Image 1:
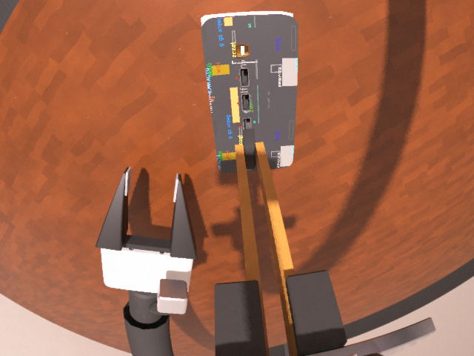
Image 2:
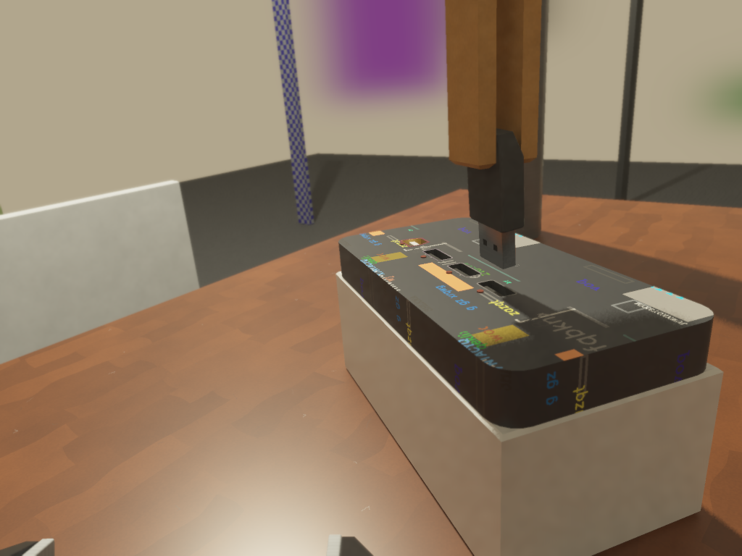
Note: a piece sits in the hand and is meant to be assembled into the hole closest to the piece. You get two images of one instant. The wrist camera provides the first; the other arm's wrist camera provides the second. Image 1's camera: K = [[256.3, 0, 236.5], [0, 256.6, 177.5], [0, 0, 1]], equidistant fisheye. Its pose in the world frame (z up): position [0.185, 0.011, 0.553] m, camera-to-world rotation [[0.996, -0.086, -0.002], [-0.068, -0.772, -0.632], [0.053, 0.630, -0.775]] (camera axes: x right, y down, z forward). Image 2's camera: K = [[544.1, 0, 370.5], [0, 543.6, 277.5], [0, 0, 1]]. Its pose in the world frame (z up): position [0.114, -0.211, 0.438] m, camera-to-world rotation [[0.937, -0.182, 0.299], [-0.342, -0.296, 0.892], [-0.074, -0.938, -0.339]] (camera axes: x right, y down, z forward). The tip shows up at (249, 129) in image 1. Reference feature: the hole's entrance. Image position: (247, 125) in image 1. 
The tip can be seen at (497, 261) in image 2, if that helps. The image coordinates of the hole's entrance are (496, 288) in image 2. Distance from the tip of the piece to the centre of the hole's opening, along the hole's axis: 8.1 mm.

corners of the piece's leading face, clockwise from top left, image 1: (245, 122), (251, 122), (252, 136), (246, 136)
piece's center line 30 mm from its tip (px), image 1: (249, 154)
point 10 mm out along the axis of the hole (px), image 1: (248, 132)
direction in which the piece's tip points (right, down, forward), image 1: [0.03, -0.68, 0.73]
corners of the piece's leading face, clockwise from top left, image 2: (479, 256), (492, 252), (516, 265), (502, 269)
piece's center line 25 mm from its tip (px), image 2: (494, 177)
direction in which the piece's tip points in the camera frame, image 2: [0.13, 0.90, 0.42]
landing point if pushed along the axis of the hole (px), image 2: (497, 286)
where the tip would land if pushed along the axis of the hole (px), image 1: (248, 124)
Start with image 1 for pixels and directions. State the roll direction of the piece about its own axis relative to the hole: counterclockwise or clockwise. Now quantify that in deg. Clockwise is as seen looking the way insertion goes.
counterclockwise, 2°
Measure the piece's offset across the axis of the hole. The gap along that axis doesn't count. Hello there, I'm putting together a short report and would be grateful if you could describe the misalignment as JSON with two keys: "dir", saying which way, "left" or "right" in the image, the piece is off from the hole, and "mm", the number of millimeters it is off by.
{"dir": "right", "mm": 1.1}
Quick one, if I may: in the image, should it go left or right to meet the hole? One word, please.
left
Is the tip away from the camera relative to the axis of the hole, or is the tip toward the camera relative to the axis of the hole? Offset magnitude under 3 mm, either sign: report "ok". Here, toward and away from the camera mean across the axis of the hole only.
ok
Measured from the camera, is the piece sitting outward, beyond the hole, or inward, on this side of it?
Inward
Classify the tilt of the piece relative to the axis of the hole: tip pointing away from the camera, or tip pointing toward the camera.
toward
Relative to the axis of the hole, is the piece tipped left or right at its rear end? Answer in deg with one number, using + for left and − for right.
5
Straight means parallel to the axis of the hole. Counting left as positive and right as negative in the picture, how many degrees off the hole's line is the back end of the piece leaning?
5°
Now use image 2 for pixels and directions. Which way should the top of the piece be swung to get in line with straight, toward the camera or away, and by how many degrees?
Away from the camera, 6°
